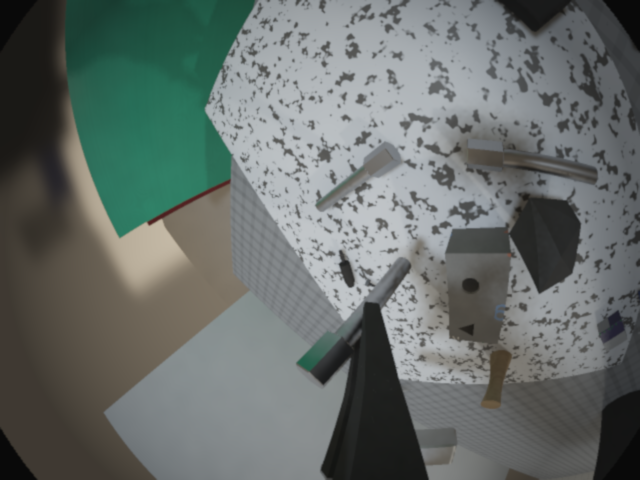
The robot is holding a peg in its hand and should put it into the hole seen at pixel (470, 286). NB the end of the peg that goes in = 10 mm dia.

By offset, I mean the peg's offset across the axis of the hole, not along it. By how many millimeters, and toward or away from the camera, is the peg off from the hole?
6.9 mm toward the camera.
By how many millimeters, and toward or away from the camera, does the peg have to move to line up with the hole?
6.9 mm away from the camera.
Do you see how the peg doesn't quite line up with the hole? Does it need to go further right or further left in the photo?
It needs to go further right.
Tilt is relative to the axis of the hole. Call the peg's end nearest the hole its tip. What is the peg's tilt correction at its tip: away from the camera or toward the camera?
The tip needs 4° away from the camera.
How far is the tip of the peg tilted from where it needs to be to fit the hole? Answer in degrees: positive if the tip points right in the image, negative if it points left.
+5°
